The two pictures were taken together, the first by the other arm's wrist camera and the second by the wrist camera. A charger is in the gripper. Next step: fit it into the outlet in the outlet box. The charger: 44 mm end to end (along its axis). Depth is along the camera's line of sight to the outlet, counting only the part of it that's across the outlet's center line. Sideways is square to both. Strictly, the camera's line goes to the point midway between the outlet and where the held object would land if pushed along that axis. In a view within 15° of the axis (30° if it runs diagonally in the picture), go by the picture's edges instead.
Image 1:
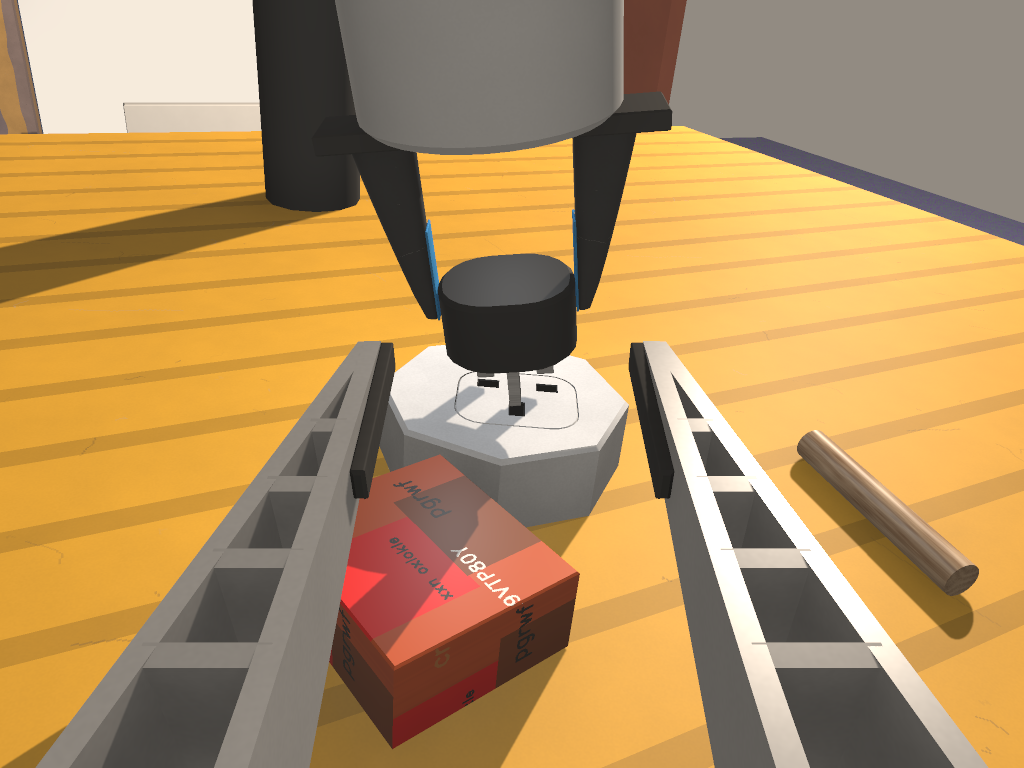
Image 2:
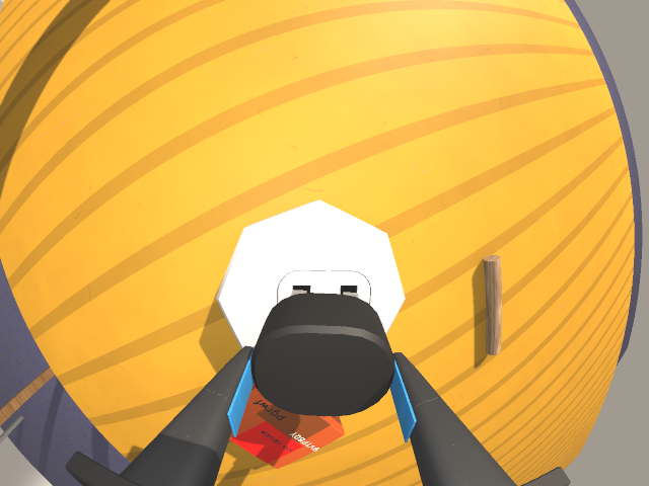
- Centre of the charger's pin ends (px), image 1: [515, 387]
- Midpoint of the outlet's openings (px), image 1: [517, 398]
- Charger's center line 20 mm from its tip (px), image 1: [511, 341]
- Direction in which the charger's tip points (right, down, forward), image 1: [0.08, 0.82, 0.57]
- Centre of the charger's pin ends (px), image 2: [323, 313]
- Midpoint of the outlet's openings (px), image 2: [324, 310]
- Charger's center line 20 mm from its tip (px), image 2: [323, 338]
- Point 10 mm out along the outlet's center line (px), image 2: [327, 319]
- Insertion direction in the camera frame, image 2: [-0.16, -0.13, 0.98]
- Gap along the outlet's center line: 4.1 mm
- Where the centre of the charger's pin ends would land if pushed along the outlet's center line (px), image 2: [322, 310]
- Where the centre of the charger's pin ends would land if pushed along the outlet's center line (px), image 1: [514, 397]

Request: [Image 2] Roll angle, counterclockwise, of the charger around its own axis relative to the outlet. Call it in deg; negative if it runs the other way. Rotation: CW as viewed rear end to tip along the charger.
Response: 1

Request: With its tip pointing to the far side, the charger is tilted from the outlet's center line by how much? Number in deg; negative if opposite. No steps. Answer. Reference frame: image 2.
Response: -2

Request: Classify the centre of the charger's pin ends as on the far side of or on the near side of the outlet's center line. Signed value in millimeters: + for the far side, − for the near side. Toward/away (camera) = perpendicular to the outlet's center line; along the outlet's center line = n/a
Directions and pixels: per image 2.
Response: -0.5

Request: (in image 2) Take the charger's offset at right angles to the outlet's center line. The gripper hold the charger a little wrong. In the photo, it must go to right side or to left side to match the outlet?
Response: Right side

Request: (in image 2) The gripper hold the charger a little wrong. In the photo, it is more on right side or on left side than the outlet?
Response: Left side

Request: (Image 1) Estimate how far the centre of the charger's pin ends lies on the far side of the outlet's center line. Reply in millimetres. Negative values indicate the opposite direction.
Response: 0.2
